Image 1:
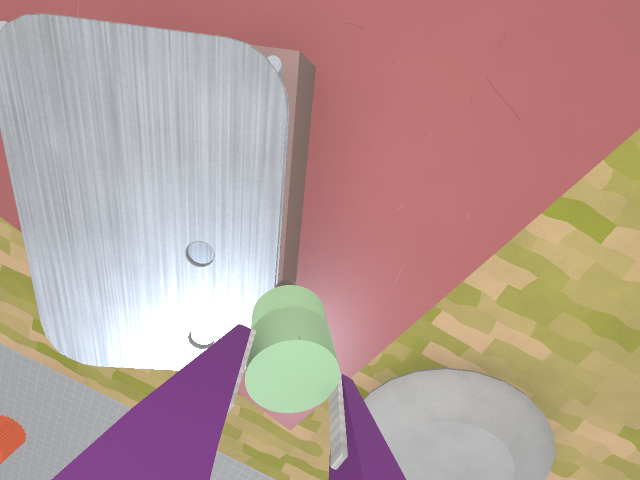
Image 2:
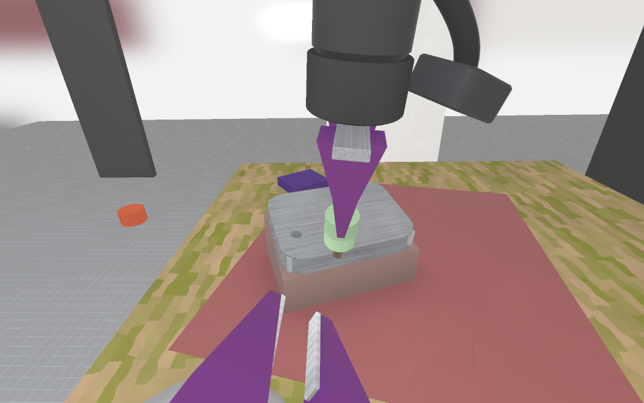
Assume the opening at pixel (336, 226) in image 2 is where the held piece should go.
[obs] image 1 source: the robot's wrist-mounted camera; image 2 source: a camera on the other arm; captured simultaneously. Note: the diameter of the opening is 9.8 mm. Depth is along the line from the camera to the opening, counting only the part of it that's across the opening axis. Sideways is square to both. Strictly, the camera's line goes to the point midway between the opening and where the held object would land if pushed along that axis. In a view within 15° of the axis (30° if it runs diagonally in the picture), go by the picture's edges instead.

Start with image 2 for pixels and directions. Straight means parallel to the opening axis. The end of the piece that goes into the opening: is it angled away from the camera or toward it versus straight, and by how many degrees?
Away from the camera, 5°
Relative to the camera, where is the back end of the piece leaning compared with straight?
Toward the camera
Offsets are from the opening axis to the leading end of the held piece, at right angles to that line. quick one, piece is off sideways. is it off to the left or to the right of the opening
to the right
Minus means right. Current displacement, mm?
-3.4 mm
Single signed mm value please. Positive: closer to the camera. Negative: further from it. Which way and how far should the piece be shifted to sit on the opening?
-34.2
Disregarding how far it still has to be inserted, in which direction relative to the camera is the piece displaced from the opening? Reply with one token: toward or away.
toward
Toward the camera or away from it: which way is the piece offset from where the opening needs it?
Toward
